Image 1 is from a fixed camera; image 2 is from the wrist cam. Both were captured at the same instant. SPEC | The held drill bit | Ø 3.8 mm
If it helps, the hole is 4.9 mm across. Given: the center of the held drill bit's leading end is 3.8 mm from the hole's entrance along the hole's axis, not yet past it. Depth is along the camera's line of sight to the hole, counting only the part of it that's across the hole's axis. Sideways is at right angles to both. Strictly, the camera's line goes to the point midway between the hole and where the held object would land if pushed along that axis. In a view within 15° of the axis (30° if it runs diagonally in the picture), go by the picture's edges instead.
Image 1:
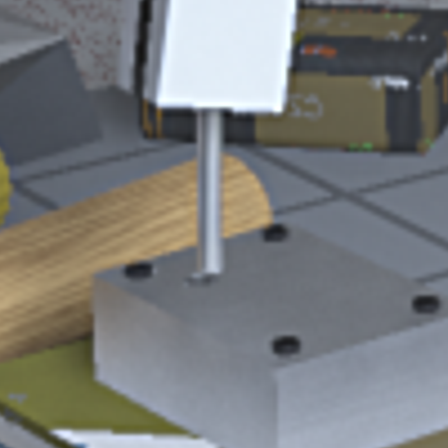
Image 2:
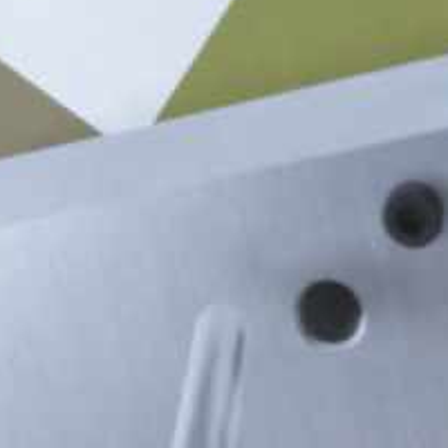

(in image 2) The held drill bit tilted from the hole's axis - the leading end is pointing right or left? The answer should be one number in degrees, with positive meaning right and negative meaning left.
-11
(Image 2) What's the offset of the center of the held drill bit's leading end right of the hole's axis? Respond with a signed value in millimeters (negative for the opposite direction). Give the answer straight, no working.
-7
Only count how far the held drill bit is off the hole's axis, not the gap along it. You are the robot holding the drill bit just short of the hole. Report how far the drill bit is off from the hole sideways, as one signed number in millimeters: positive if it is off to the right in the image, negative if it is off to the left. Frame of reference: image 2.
-7 mm
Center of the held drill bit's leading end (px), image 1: (208, 271)
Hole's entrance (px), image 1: (201, 279)
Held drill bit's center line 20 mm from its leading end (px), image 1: (209, 144)
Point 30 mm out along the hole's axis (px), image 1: (194, 99)
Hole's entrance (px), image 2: (329, 315)
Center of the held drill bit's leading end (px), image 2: (223, 324)
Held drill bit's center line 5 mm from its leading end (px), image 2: (215, 371)
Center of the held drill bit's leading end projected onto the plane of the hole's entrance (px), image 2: (236, 296)
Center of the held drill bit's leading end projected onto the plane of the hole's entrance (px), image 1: (209, 295)
